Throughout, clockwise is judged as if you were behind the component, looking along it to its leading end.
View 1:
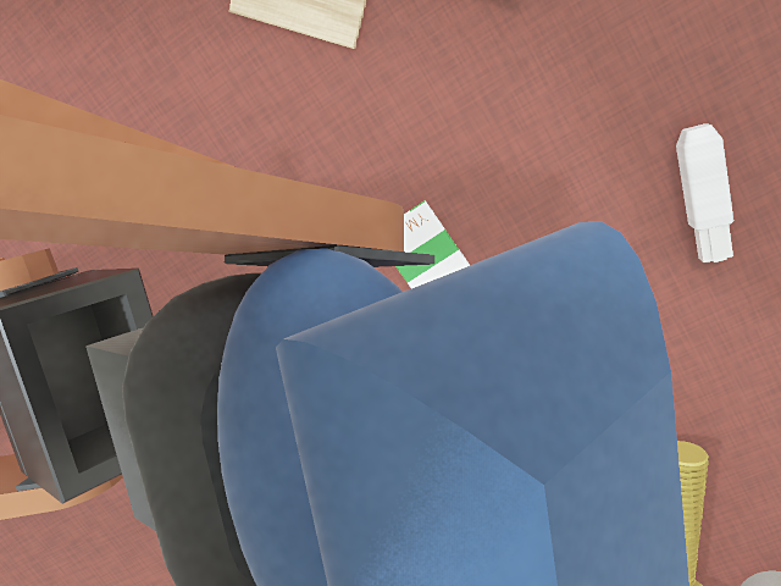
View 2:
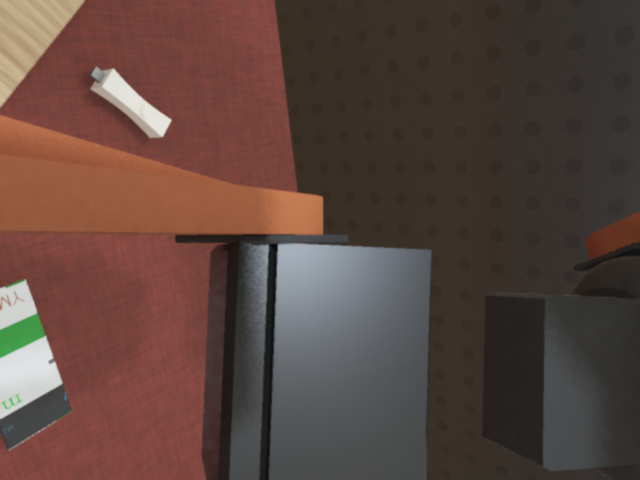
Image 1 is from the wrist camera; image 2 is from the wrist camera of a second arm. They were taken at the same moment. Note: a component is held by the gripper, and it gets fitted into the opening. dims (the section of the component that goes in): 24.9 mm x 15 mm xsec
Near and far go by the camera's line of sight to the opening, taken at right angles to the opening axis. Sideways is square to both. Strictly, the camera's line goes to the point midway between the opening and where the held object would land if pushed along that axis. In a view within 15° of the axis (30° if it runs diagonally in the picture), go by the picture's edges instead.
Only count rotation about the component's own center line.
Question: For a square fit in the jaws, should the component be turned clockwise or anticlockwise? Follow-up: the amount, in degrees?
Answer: clockwise, 16.5°
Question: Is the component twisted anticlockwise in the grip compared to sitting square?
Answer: yes
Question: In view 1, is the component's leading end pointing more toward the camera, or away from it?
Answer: away
